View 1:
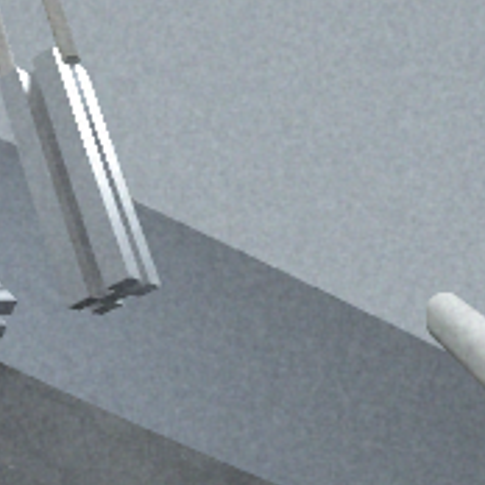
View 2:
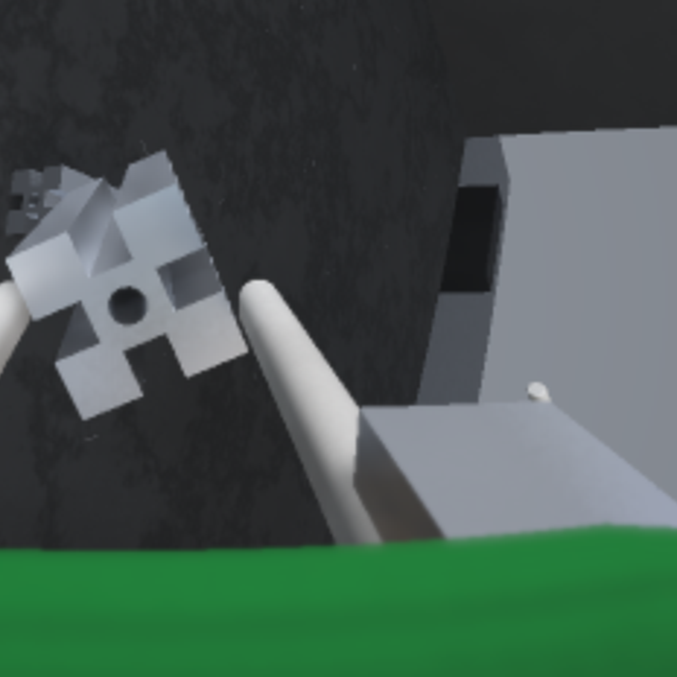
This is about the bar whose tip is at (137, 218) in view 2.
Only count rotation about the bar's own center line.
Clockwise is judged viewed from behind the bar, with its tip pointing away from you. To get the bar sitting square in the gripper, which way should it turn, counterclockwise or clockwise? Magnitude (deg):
23.5° clockwise
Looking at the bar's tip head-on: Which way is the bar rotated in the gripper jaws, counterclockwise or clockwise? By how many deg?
23.5° clockwise
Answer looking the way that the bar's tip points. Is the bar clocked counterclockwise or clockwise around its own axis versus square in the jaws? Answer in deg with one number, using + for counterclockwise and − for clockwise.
+23.5
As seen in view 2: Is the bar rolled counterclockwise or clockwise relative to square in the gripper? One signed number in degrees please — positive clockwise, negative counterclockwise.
-23.5
